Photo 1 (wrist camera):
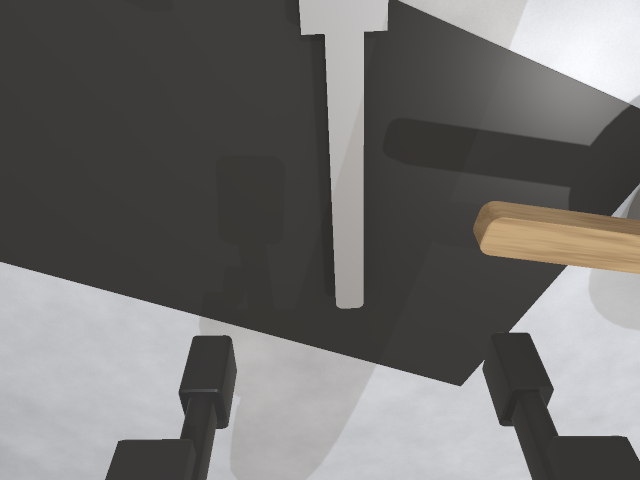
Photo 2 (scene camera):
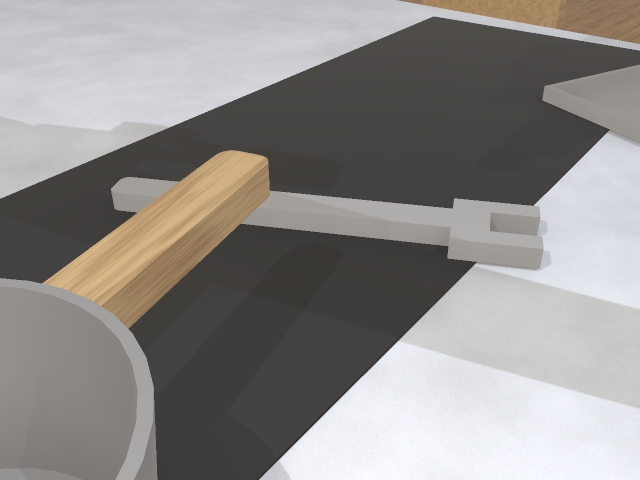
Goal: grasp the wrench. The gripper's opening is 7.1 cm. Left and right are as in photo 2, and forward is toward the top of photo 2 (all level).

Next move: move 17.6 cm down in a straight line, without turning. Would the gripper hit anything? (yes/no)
yes
